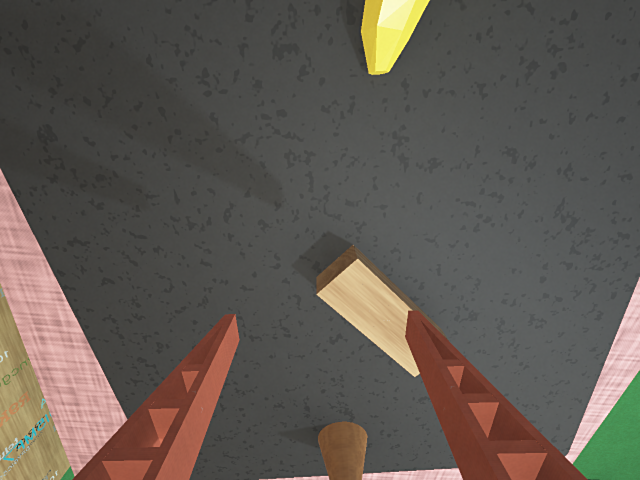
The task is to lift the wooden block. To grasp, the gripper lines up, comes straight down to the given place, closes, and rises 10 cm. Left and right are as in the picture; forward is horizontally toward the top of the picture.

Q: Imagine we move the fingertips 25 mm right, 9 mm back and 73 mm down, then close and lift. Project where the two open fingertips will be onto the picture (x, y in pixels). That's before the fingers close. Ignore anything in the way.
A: (304, 267) and (408, 265)

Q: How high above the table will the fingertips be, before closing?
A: 7 mm

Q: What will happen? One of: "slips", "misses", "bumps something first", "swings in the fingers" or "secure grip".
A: slips

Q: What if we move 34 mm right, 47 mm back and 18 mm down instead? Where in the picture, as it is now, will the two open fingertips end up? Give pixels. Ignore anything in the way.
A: (317, 374) and (448, 371)

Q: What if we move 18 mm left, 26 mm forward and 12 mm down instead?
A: (196, 261) and (363, 257)

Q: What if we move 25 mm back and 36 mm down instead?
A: (259, 320) and (382, 317)
